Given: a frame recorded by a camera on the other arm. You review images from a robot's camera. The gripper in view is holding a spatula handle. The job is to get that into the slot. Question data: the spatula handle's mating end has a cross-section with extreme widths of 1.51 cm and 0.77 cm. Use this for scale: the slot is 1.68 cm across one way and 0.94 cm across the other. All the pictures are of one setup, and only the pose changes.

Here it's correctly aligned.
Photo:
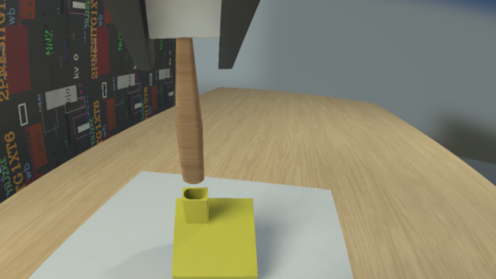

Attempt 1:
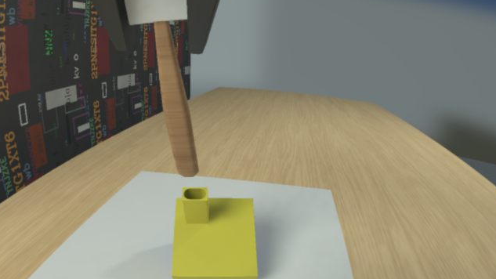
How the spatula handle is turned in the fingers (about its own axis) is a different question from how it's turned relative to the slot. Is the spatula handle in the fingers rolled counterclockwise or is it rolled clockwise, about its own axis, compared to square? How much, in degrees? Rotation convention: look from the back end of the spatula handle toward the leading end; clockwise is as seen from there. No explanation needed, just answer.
6 degrees counterclockwise
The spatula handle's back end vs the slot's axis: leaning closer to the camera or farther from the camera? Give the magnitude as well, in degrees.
5 degrees farther
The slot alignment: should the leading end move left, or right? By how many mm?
2.8 mm right
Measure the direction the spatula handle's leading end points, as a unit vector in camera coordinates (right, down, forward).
[-0.01, 0.56, 0.83]

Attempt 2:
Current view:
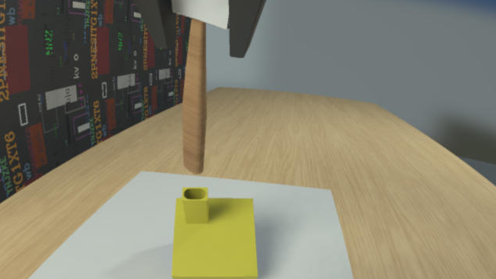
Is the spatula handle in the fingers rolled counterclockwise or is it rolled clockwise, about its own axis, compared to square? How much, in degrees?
16 degrees clockwise
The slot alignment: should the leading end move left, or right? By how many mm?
0.5 mm left
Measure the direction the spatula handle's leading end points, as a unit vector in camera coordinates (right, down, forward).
[-0.14, 0.50, 0.86]

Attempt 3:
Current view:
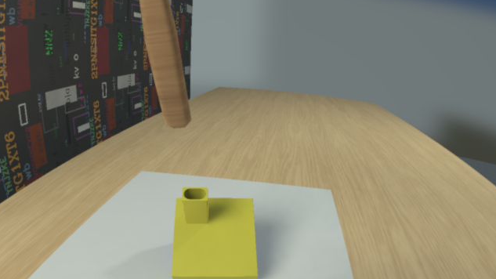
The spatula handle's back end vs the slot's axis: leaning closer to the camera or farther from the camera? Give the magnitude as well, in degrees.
5 degrees farther
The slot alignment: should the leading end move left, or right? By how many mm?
5.5 mm right
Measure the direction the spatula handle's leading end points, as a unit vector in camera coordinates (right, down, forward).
[0.02, 0.55, 0.83]

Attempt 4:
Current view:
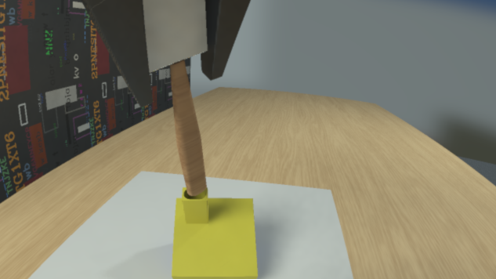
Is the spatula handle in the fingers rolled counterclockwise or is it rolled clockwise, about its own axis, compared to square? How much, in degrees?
0 degrees
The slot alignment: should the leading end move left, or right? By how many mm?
2.2 mm left
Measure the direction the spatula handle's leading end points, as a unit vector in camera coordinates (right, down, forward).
[-0.03, 0.49, 0.87]

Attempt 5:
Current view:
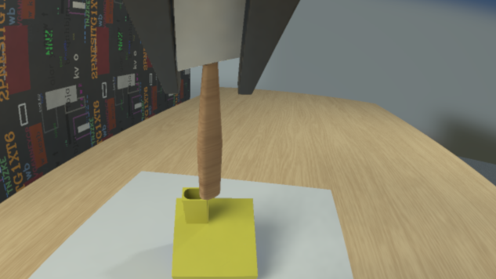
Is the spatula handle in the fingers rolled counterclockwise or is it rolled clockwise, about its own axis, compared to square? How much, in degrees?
24 degrees counterclockwise
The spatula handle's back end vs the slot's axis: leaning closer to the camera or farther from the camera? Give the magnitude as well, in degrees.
0 degrees
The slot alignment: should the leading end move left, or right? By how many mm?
11.0 mm left
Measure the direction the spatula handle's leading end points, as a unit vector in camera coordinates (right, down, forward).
[-0.09, 0.50, 0.86]
